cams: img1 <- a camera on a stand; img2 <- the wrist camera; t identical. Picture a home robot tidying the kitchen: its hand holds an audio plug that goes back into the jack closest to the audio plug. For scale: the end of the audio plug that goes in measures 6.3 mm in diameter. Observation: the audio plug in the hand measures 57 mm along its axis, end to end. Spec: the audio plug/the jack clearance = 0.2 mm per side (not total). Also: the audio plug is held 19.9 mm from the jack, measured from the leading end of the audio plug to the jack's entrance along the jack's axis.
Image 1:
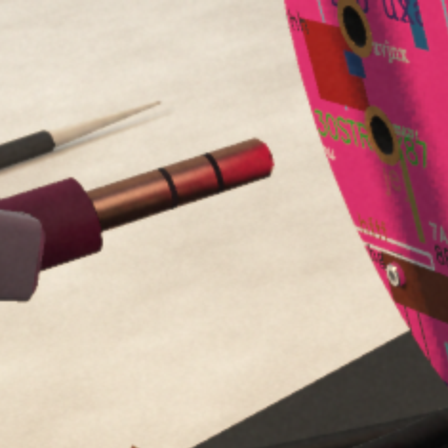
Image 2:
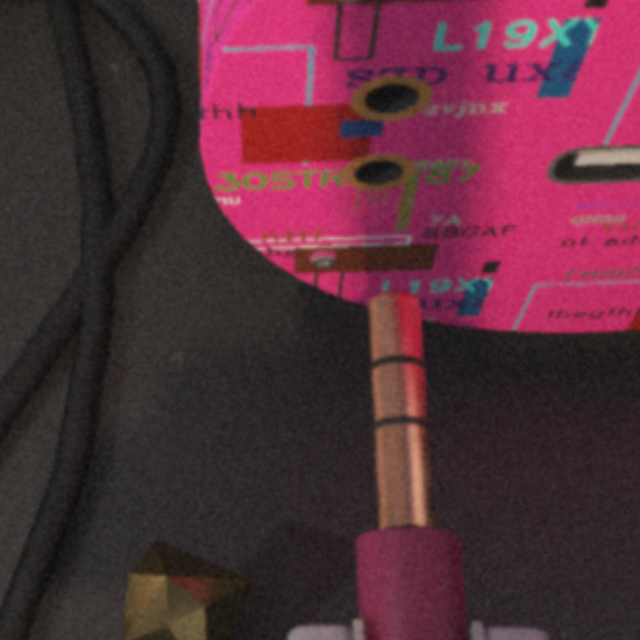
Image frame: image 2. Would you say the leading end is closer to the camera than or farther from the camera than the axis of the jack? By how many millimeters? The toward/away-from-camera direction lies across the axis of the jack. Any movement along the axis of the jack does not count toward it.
closer, 3.4 mm
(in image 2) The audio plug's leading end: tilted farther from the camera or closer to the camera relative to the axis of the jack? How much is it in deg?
farther, 2.0°
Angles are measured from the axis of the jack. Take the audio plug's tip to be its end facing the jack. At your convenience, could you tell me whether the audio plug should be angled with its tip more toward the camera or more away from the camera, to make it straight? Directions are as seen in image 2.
Toward
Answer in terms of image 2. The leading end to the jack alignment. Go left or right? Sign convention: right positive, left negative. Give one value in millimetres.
-0.3
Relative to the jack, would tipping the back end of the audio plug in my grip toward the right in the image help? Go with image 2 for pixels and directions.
Yes
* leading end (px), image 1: (266, 155)
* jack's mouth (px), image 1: (382, 135)
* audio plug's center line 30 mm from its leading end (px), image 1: (84, 215)
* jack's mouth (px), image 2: (378, 172)
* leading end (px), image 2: (393, 297)
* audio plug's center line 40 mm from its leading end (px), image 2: (413, 634)
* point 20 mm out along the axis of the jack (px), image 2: (391, 309)
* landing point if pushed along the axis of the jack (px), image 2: (379, 159)
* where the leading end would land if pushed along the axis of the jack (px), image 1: (376, 115)
